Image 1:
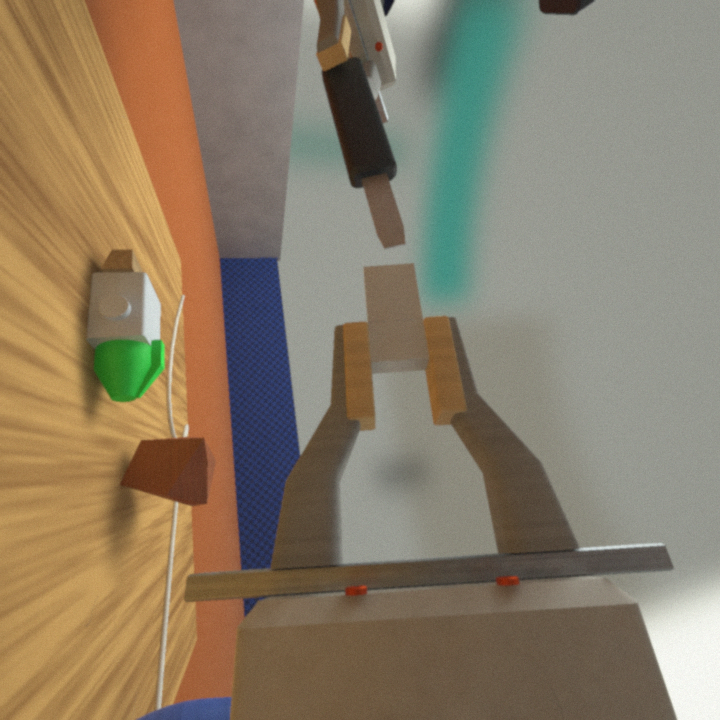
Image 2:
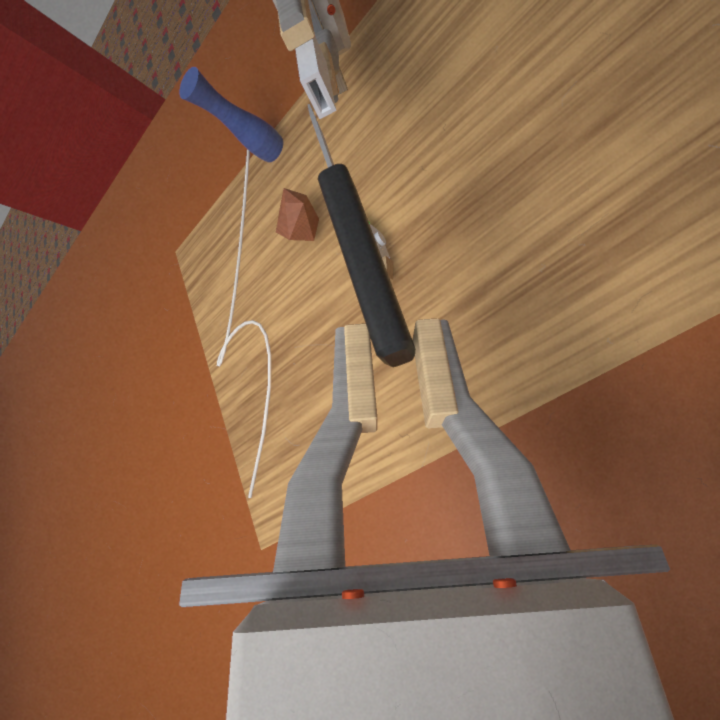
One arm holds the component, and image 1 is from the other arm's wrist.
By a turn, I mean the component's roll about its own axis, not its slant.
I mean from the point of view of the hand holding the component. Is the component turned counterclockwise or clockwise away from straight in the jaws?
counterclockwise
